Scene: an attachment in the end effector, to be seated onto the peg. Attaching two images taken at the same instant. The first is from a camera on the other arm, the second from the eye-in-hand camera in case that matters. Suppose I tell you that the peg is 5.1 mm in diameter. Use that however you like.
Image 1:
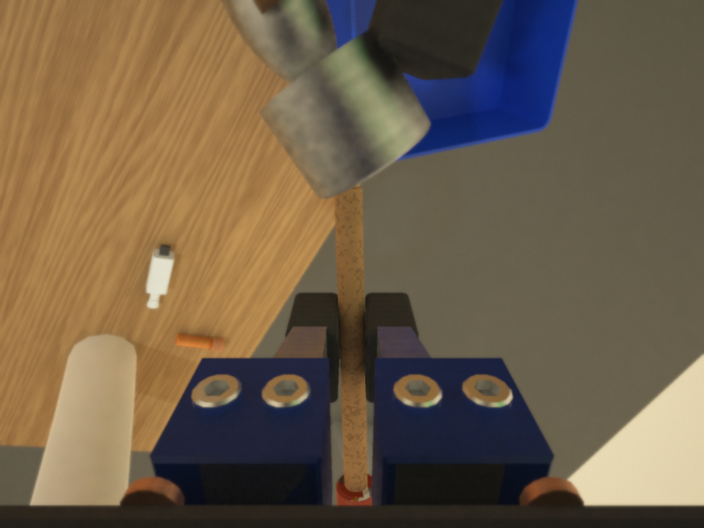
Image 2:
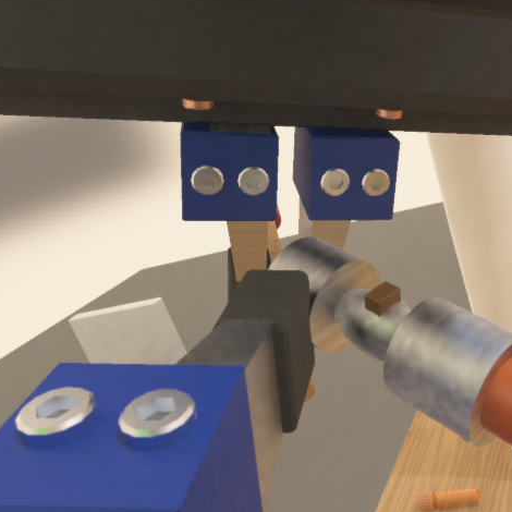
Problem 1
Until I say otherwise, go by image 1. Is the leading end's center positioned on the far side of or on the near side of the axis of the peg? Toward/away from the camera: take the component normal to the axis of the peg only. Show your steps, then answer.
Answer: Image 1: leading end at (373,161), peg at (348,188)
Image 2: leading end at (298,280), peg at (301,392)
Let g be the gap along the axis, d the offset away from image 1's camera, and s the offset to the right in image 1
s ≈ 3.5 mm
In image 1 it looks 2.8 mm out along the axis: 1.0 g + 0.08 d = 2.8
In image 2 it looks -16.7 mm out along the axis: 0.72 g + 0.68 d - 0.15 s = -16.7
Solving: g = 5.1 mm, d = -29.2 mm
Final answer: Near side
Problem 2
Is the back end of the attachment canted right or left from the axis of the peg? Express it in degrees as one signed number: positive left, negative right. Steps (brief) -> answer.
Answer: Leading end at (373,161)
10 mm back along its center line: (321,78)
If it were straight, that would be at (372,62)
The difference has a component of 50.9 px left
At about 9.71 px/mm, that's 50.9 / 9.71 = 5.2 mm
Its back end leans asin(5.2 / 10) = 31° that way, so its leading end points right
Final answer: 31
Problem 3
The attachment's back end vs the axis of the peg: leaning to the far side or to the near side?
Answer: Near side
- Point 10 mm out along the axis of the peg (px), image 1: (346,130)
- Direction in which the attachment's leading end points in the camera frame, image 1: [0.55, 0.77, 0.32]
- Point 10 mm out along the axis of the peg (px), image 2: (310,434)
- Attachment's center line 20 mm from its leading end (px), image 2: (394,332)
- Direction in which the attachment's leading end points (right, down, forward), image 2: [-0.76, -0.31, 0.56]
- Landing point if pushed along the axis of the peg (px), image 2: (293,261)
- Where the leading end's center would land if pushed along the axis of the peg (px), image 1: (373,209)
